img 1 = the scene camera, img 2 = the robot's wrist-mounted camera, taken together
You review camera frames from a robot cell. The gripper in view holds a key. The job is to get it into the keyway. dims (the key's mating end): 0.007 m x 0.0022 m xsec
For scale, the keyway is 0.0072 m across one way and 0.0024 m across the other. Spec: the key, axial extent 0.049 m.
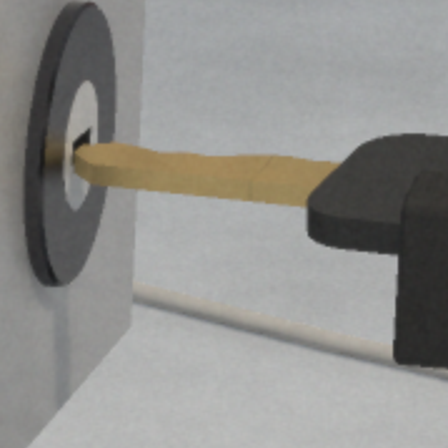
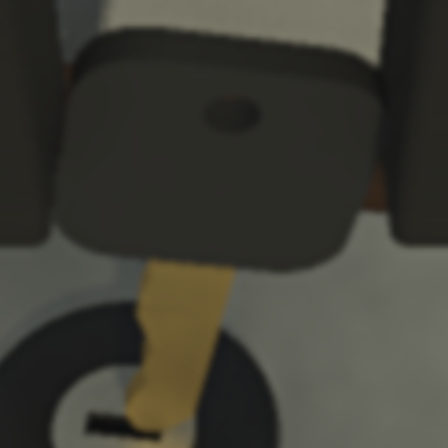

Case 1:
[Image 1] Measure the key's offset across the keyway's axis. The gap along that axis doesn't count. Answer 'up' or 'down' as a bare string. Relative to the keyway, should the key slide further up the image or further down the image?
up
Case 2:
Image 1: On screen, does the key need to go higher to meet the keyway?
Yes
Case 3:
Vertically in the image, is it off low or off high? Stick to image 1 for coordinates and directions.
Low
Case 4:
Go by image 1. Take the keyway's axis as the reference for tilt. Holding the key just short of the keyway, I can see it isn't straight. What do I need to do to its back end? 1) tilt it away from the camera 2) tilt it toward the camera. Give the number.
1
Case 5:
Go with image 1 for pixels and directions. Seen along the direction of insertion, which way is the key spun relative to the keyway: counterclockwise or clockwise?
It's spun counterclockwise.
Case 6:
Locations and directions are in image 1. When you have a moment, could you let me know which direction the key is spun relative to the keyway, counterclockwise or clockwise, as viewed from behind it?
Counterclockwise
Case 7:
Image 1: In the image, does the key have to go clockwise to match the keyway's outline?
Yes.
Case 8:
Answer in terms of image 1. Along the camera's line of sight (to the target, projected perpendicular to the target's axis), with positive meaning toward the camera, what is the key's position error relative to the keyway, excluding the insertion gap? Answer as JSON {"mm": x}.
{"mm": 2.0}
